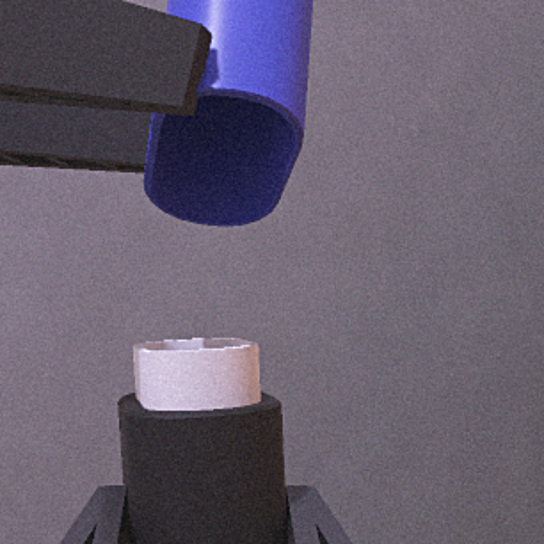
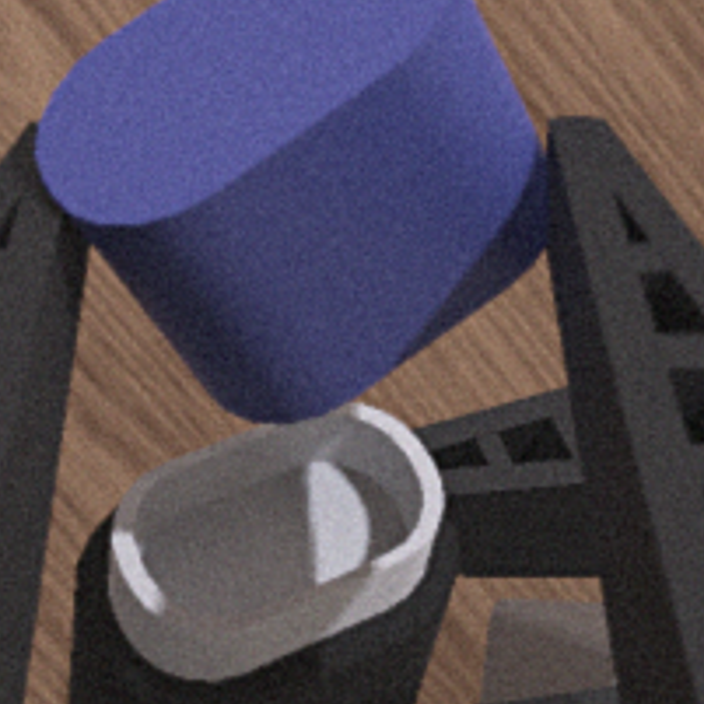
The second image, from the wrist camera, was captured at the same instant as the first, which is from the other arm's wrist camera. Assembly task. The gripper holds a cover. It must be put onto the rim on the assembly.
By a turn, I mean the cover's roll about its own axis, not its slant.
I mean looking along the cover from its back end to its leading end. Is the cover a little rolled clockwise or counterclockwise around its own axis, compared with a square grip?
Counterclockwise
